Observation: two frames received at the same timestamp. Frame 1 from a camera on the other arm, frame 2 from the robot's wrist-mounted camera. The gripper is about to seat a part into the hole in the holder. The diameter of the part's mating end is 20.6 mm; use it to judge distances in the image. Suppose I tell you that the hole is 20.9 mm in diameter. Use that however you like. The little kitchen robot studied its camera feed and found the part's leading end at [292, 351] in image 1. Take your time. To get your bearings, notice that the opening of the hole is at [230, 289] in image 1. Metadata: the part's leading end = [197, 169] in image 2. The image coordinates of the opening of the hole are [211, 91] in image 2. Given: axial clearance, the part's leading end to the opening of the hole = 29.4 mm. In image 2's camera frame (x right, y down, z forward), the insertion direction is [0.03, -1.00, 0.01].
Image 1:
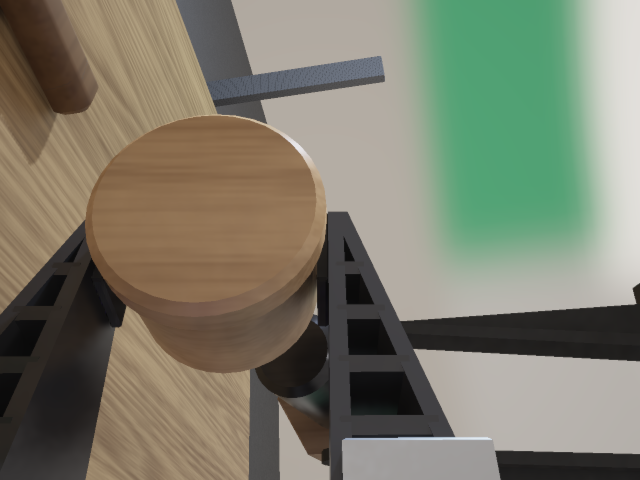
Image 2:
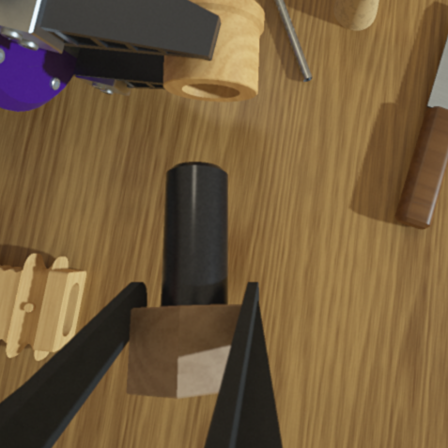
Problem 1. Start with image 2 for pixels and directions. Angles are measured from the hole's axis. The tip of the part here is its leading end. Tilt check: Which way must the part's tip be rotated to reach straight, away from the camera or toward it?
The tip must be rotated 15° toward the camera.
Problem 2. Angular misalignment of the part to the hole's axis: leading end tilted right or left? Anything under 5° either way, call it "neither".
neither
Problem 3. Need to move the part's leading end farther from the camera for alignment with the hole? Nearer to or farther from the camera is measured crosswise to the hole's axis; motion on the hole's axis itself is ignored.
yes
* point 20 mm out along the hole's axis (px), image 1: [242, 328]
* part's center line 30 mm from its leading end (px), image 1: [325, 381]
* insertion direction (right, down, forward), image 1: [0.00, -0.51, -0.86]
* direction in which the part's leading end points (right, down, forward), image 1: [-0.25, -0.43, -0.87]
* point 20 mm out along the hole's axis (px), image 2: [209, 146]
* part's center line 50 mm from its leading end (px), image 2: [194, 323]
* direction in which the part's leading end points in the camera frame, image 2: [-0.04, -0.96, 0.26]
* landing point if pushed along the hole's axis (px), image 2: [200, 83]
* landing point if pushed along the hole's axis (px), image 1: [286, 296]
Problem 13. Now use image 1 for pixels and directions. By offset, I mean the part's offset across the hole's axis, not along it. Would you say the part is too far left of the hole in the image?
No
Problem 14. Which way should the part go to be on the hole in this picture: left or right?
left
